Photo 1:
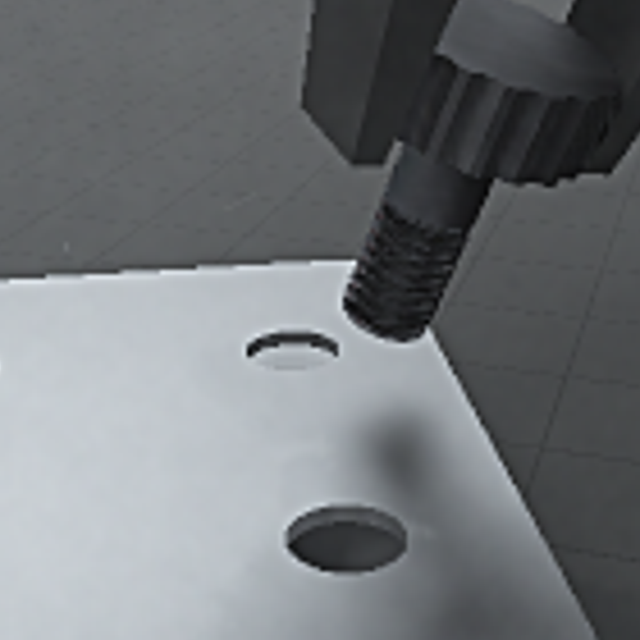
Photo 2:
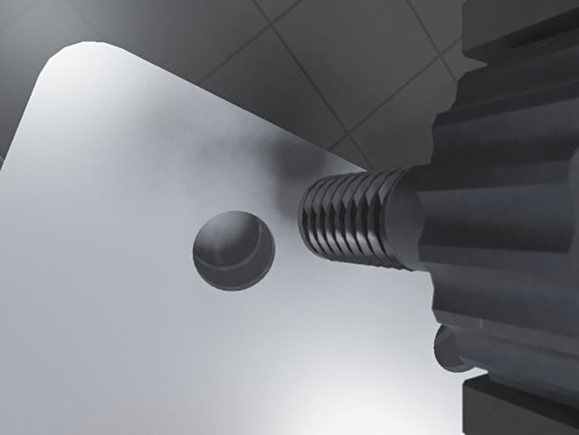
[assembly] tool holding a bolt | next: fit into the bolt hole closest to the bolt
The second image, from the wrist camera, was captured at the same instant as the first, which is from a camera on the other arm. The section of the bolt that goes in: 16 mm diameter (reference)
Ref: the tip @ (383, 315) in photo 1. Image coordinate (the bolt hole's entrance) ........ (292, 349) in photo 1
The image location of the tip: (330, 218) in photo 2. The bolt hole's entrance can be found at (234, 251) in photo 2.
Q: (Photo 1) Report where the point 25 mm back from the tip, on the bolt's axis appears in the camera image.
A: (436, 190)
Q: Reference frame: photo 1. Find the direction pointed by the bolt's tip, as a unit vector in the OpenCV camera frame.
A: [-0.28, 0.77, 0.57]
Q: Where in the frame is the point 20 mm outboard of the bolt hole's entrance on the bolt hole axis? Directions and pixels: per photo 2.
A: (252, 283)
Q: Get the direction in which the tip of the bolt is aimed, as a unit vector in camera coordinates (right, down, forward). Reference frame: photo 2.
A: [-0.55, 0.00, 0.84]
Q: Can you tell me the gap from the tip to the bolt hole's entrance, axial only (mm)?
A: 10.7
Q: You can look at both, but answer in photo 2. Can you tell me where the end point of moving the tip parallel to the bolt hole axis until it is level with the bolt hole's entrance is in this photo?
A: (313, 208)
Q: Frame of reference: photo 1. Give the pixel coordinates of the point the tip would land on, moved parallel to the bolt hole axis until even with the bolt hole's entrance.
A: (382, 371)
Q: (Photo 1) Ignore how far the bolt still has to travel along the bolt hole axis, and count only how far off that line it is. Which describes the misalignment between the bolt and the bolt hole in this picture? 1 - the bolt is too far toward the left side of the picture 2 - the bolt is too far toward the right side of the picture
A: 2
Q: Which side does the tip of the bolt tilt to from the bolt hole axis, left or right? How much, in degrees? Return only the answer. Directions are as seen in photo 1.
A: 18° left
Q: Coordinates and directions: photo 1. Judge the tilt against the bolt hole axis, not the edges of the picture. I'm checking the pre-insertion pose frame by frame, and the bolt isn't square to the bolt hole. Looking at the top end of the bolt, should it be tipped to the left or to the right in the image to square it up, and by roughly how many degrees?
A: To the left, about 18°
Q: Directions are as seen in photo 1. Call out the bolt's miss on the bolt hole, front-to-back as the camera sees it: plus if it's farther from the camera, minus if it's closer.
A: -9.1 mm
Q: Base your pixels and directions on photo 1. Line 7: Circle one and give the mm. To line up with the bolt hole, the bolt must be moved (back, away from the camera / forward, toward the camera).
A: Back, away from the camera, 9.1 mm
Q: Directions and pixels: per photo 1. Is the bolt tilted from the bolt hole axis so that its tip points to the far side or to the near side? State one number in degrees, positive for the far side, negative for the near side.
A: 10
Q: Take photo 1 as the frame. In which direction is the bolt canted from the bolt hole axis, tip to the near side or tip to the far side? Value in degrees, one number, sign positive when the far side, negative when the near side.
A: 10
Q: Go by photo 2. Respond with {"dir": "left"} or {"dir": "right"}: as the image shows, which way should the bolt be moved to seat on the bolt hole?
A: {"dir": "left"}
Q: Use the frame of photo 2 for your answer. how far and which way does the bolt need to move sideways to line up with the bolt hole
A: 16.5 mm left
